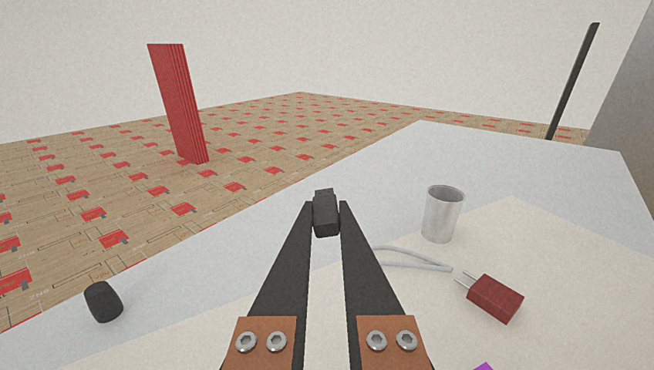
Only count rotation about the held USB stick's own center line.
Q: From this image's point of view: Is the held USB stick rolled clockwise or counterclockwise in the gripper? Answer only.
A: Counterclockwise

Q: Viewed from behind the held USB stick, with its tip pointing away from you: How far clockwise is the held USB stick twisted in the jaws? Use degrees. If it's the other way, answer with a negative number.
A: -8
